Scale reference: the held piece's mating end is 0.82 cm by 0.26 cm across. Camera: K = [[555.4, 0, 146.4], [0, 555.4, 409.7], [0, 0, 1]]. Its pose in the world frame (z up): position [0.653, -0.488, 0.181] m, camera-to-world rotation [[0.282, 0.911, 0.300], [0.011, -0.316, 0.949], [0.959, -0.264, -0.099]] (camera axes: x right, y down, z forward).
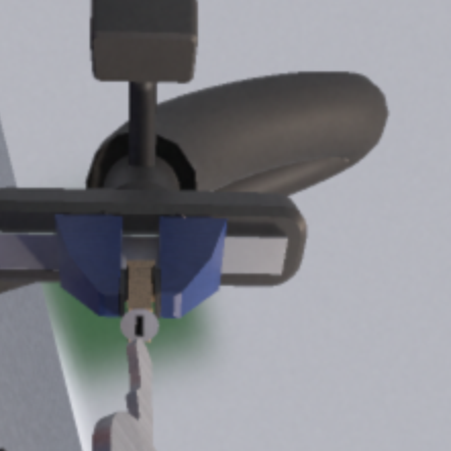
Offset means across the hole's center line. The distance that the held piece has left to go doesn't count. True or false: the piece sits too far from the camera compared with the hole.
False
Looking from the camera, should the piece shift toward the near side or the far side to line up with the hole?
Far side
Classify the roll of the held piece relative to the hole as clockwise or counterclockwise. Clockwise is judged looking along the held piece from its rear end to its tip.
Counterclockwise
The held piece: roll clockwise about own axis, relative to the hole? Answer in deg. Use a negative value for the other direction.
-27.7
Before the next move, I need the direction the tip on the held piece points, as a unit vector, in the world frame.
[-0.34, 0.94, 0.08]
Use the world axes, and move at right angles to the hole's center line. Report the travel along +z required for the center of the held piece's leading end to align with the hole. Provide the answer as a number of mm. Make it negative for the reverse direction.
-9.4
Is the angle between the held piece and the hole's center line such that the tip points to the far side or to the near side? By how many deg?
0.0 degrees
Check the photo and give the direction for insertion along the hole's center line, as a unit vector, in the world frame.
[-0.34, 0.94, 0.08]
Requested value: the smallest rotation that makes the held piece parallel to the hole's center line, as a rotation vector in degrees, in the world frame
[0, 0, 0]
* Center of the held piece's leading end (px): [139, 345]
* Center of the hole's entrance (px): [139, 325]
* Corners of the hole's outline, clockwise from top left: [135, 315], [144, 315], [143, 336], [135, 336]
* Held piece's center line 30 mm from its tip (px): [138, 426]
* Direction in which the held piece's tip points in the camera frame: [0.00, -0.62, 0.78]
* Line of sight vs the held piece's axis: 32.0 degrees
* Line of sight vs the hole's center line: 30.0 degrees
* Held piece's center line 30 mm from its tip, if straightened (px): [138, 426]
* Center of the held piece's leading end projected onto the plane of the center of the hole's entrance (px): [140, 239]
